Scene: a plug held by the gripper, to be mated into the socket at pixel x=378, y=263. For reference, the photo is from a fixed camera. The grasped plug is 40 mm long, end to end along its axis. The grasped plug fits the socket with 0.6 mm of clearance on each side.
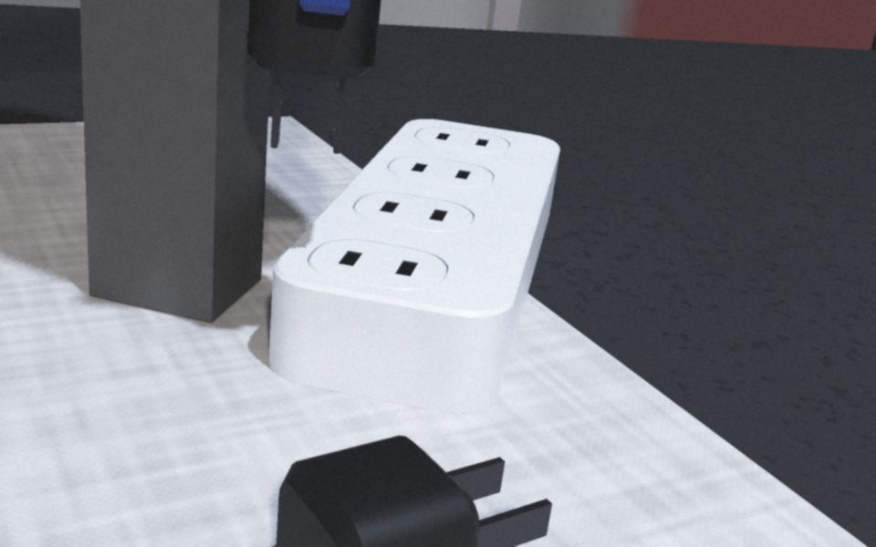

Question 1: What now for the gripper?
Tilt the plug's rear end 3° closer to the camera, pivoting on its lower end. Twist it 15° clockwise, as seen from its rear end. Move the plug 17 mm right. Then guide it straight in.
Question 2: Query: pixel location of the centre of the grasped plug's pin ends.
[305, 147]
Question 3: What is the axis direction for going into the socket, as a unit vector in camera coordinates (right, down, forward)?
[-0.11, 0.91, 0.39]
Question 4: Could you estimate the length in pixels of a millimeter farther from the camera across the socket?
1.8
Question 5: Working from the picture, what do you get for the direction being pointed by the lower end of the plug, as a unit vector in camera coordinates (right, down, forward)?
[-0.12, 0.93, 0.35]
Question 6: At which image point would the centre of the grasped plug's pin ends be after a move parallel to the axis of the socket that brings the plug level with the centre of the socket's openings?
[299, 256]
